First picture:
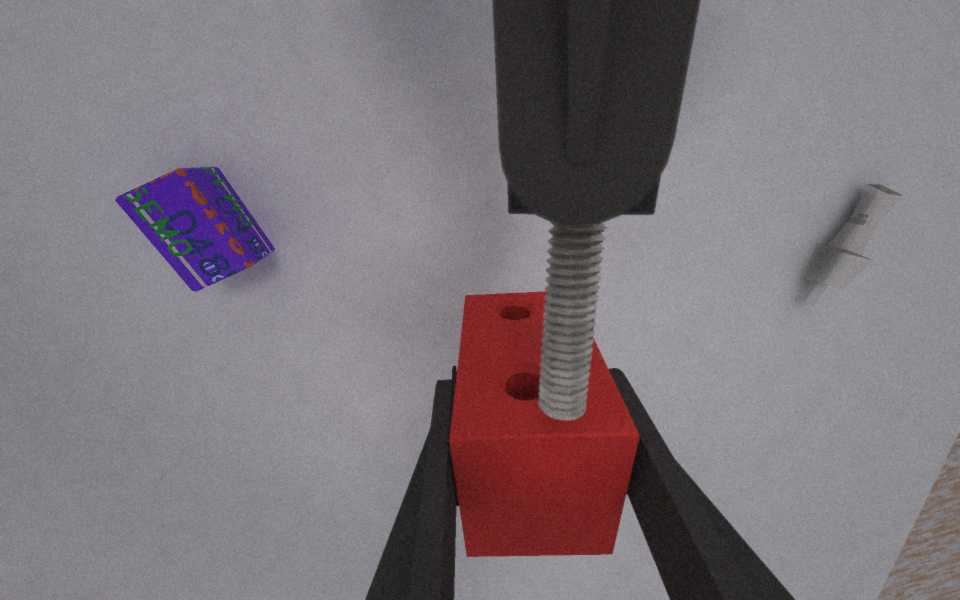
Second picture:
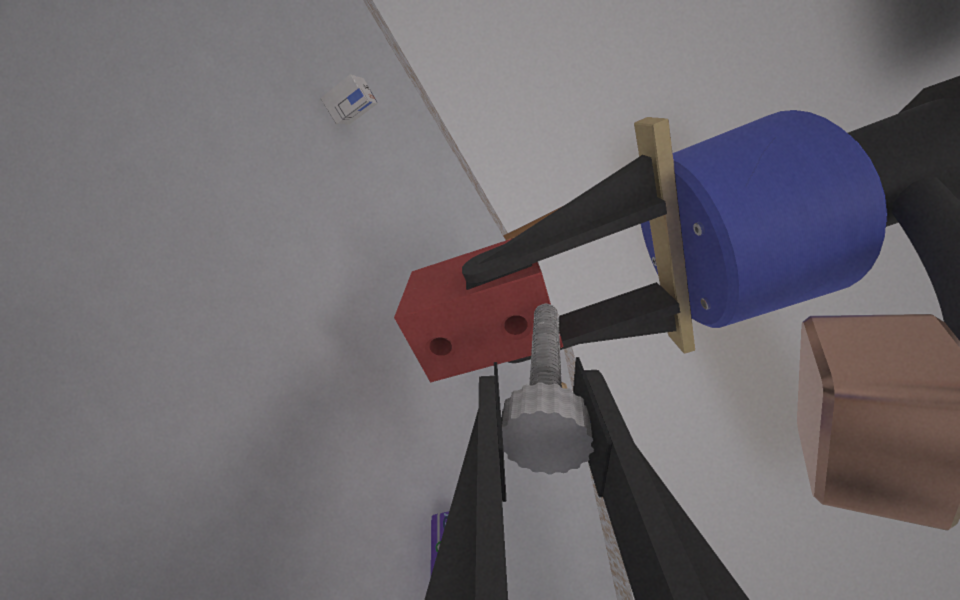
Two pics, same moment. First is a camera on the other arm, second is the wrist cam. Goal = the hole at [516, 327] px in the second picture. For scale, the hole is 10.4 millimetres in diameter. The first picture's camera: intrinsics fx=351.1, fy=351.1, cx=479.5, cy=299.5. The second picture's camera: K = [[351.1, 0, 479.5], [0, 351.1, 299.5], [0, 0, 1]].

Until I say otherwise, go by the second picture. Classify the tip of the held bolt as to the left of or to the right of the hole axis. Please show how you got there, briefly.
Leading end at (546, 313), hole at (516, 327)
Gap along the axis ≈ 5.2 mm
Pushed straight in, it lands at (544, 306)
Its miss has a component of 31.7 px to the right
Scale that way ≈ 2.34 px/mm
Offset = 31.7 / 2.34 = 13.5 mm
So: Right

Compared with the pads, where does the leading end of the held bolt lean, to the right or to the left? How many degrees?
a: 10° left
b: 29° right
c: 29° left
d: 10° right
d

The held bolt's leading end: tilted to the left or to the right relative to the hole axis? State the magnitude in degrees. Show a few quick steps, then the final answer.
Leading end at (546, 313)
50 mm back along its center line: (545, 404)
If it were straight, that would be at (575, 405)
The difference has a component of 28.9 px to the left
At about 3.51 px/mm, that's 28.9 / 3.51 = 8.2 mm
Its rear end leans asin(8.2 / 50) = 9° that way, so its leading end points to the right
So: Right, 9°

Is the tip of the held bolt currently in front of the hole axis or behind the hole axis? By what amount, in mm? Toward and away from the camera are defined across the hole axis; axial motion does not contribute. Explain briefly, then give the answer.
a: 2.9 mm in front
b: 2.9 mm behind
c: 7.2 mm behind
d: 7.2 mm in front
The second picture: leading end at (546, 313), hole at (516, 327)
The first picture: leading end at (561, 406), hole at (525, 380)
Let g be the gap along the axis, d the offset away from the second picture's camera, and s the offset to the right in the second picture
s ≈ 13.6 mm
In the second picture it looks -3.8 mm out along the axis: 0.57 g + 0.82 d - 0.06 s = -3.8
In the first picture it looks -5.0 mm out along the axis: 0.75 g - 0.02 d - 0.66 s = -5.0
Solving: g = 5.1 mm, d = -7.2 mm
So: d

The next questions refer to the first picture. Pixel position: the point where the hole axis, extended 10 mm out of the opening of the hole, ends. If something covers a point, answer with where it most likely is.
(525, 348)

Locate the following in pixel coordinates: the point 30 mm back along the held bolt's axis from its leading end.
(573, 267)

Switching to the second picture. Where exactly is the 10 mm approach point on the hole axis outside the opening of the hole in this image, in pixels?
(518, 341)

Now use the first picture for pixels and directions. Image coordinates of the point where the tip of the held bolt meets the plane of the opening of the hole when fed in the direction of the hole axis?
(560, 423)
